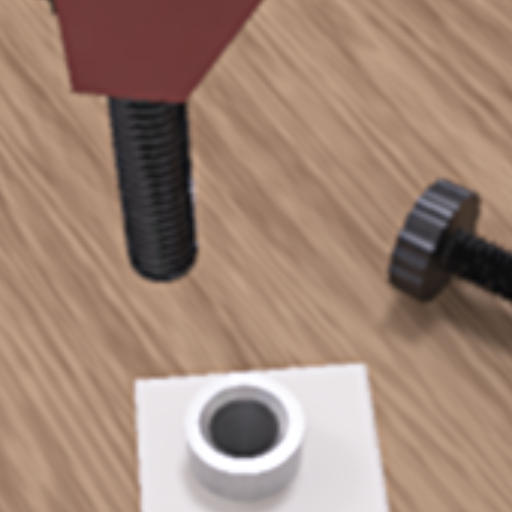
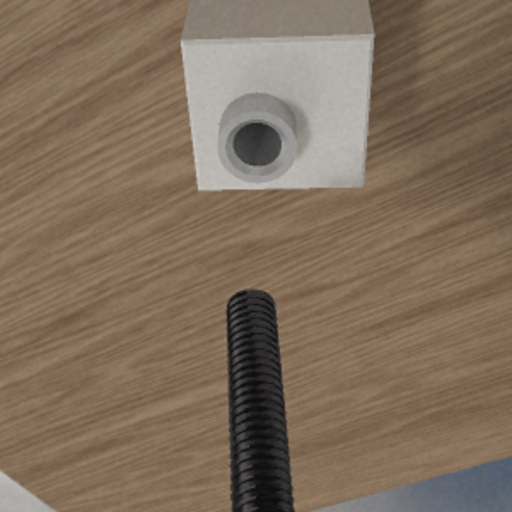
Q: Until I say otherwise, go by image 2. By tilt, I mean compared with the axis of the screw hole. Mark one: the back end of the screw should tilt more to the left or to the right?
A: left
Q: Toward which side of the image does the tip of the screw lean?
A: Left
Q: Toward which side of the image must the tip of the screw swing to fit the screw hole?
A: Right
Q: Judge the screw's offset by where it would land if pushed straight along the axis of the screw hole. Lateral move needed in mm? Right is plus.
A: -1 mm
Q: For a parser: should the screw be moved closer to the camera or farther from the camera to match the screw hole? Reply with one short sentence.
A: It should be moved closer to the camera.
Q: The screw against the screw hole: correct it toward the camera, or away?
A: toward the camera
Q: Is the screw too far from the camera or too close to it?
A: Too far from the camera, by 10 mm.
